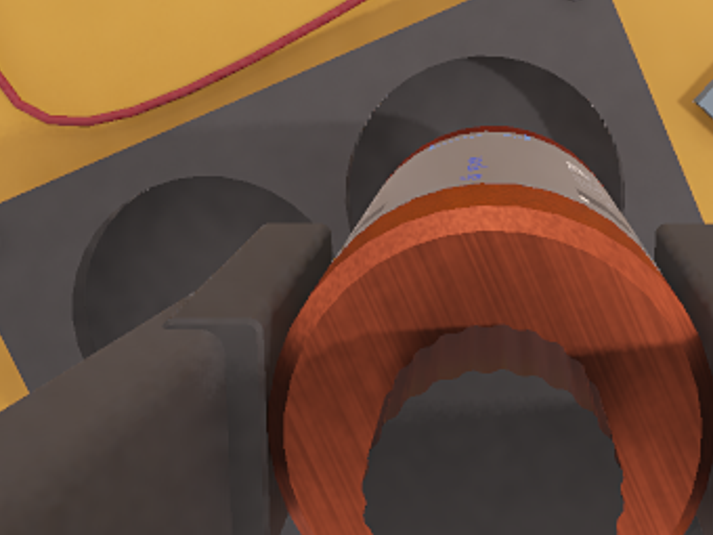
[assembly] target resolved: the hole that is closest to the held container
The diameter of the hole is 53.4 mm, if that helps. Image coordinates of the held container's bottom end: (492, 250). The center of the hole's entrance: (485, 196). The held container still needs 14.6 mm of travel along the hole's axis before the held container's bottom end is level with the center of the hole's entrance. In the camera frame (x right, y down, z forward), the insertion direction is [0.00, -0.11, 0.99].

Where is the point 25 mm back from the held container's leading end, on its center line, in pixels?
(492, 289)

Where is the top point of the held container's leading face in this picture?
(492, 135)

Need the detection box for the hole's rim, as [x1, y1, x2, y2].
[345, 56, 625, 331]

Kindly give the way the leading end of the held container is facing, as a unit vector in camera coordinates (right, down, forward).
[-0.01, -0.10, 0.99]

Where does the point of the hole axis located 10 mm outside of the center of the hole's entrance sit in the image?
(484, 206)

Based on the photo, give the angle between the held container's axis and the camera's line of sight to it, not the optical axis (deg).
14

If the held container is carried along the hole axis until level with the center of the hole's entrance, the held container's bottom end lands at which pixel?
(492, 231)

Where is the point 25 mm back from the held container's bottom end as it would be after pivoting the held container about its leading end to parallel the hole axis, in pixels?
(492, 290)

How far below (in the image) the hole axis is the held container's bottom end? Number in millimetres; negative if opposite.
6.9

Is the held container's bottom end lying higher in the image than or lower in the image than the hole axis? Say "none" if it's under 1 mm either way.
lower

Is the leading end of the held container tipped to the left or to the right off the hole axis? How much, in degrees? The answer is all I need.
0 degrees
